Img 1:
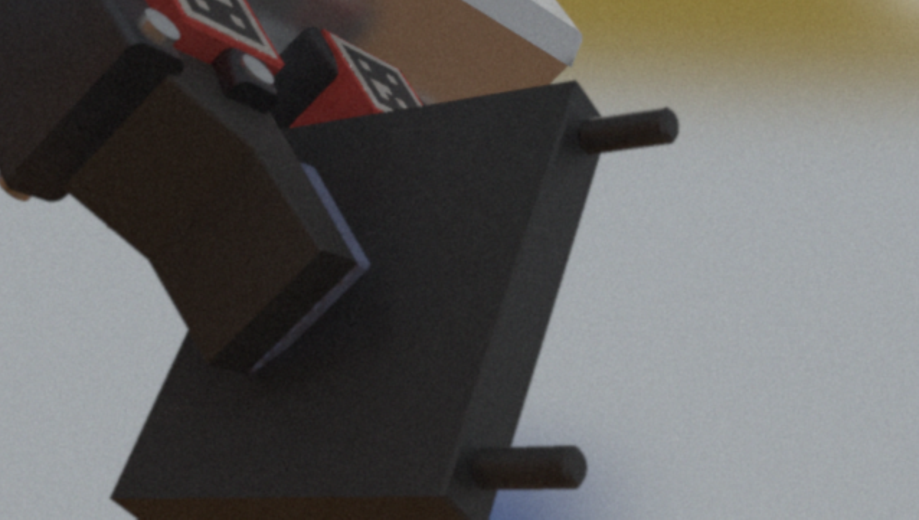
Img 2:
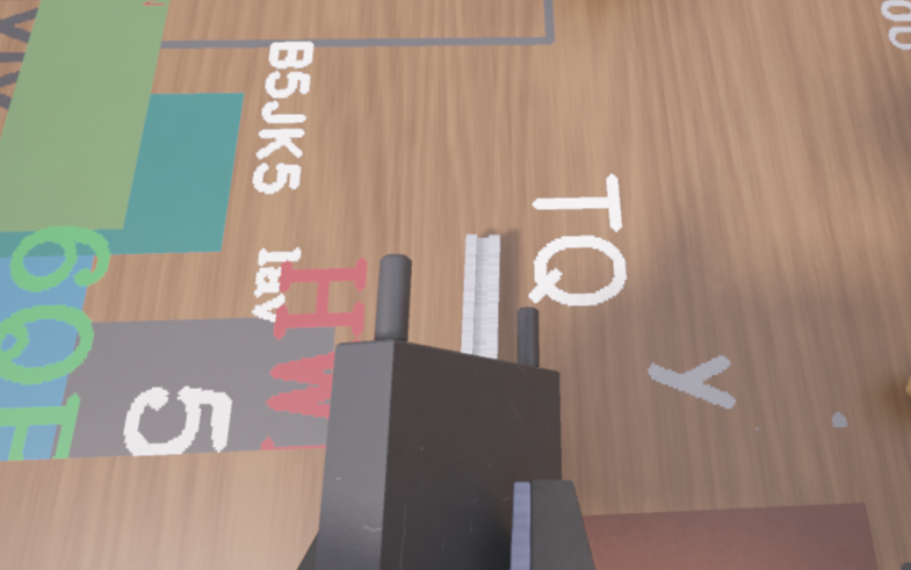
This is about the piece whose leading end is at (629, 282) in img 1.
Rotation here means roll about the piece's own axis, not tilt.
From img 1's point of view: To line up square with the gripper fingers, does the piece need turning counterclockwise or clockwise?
Counterclockwise
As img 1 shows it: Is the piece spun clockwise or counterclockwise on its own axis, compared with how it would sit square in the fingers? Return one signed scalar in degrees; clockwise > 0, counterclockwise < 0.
+22.9
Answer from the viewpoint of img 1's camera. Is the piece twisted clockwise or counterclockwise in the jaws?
Clockwise
